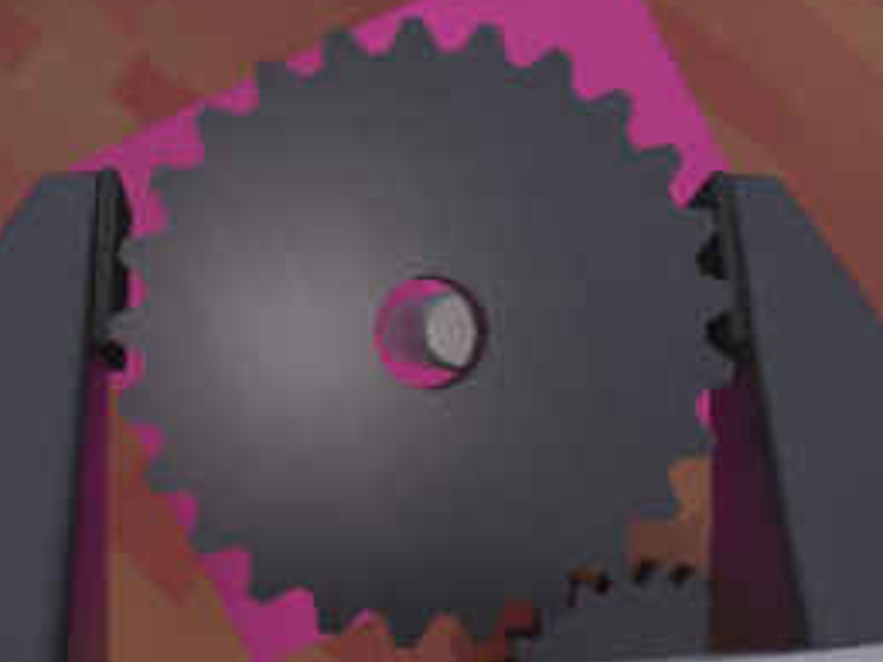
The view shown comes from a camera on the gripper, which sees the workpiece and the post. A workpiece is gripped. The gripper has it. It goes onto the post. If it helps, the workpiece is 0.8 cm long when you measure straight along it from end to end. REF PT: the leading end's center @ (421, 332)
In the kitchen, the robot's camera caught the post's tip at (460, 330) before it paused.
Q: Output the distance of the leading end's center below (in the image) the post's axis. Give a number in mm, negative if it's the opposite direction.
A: 0.2
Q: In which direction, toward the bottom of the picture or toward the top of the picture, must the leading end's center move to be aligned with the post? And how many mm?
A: up, 0.2 mm
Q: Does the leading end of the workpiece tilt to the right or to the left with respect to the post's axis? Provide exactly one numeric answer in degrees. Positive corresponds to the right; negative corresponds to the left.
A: 0
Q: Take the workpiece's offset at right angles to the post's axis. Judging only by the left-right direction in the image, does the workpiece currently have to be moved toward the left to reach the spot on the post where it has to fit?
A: No
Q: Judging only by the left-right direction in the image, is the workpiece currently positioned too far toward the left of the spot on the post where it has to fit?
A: Yes
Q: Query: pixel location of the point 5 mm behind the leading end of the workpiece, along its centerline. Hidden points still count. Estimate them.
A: (428, 332)
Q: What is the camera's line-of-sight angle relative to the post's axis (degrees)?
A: 8 deg
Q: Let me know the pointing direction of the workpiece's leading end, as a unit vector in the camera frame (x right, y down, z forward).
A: [0.00, 0.08, 1.00]
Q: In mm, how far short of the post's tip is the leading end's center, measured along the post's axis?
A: Unclear from nearly end-on: roughly 1 to 14 mm. A side view would help.
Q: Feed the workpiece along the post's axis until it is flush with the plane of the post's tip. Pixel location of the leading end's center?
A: (410, 333)
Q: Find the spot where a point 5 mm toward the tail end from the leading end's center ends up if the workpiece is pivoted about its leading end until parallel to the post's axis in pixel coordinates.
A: (428, 332)
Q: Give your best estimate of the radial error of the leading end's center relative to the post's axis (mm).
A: 5.0 mm
